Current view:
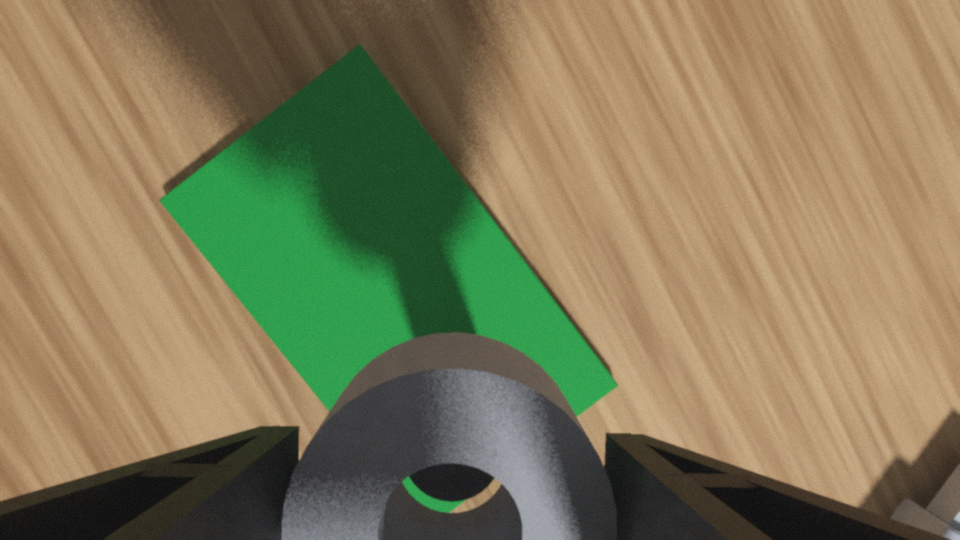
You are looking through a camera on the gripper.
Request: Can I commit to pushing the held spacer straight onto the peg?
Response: Yes. It's lined up and straight, so slide it straight on.
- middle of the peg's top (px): [452, 454]
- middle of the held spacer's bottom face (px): [452, 459]
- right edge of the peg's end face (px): [501, 455]
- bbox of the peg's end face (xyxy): [403, 406, 501, 501]
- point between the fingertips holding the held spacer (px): [451, 510]
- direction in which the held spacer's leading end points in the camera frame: [-0.03, -0.08, 1.00]
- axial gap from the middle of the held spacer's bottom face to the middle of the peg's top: 1.4 mm
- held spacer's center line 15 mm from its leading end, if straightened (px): [451, 516]
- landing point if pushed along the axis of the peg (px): [452, 454]
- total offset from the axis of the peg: 0.1 mm
